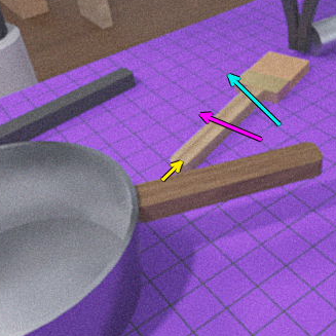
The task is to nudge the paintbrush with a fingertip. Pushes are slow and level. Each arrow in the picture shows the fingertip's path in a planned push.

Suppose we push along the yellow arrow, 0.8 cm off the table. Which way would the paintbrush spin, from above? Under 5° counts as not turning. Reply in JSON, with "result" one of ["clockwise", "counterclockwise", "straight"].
{"result": "straight"}
